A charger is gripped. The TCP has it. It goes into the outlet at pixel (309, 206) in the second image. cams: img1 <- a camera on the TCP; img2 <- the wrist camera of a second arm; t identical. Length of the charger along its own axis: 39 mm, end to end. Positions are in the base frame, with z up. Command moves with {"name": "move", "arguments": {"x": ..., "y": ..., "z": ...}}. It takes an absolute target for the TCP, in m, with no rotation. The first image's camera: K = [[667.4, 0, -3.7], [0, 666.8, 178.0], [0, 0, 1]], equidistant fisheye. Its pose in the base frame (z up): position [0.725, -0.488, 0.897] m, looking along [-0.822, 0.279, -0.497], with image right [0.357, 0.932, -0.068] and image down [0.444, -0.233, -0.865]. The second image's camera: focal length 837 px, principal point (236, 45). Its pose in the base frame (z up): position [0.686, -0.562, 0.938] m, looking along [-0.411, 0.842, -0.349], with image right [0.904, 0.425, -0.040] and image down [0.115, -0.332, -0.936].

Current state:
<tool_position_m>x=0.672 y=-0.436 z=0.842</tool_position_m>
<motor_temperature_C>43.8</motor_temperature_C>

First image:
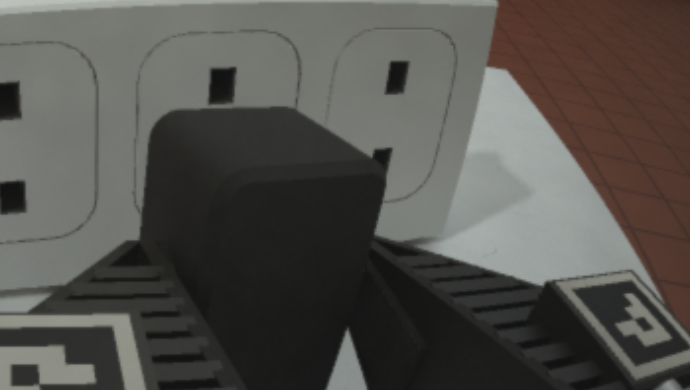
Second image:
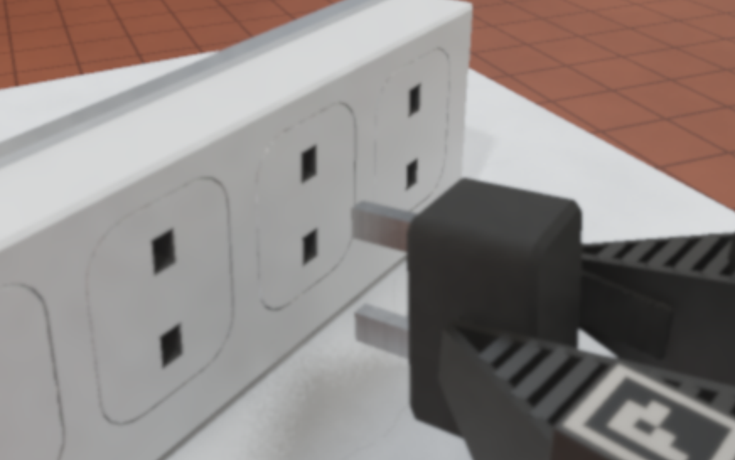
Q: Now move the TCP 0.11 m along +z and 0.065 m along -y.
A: {"name": "move", "arguments": {"x": 0.672, "y": -0.501, "z": 0.952}}

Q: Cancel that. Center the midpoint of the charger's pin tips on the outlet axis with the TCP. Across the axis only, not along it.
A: {"name": "move", "arguments": {"x": 0.678, "y": -0.419, "z": 0.838}}
